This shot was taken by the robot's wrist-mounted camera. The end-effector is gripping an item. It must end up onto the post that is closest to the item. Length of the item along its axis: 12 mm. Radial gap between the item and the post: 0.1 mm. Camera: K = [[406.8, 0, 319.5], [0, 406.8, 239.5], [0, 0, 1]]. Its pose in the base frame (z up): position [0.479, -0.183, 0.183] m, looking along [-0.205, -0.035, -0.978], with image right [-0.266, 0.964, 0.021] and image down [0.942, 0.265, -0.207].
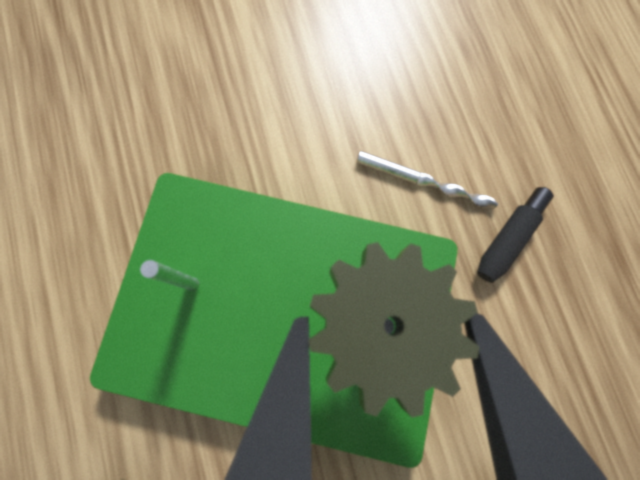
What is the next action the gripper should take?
It's lined up and straight, so guide it straight on.
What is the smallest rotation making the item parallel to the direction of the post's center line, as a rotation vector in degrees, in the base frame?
[0, 0, 0]
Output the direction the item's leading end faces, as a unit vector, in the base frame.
[0.00, 0.00, -1.00]
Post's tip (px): [385, 326]
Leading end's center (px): [386, 326]
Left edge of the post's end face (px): [377, 326]
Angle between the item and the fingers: 67.6 deg
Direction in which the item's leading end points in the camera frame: [-0.02, 0.21, 0.98]
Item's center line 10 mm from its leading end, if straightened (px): [392, 326]
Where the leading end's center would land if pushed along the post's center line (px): [385, 326]
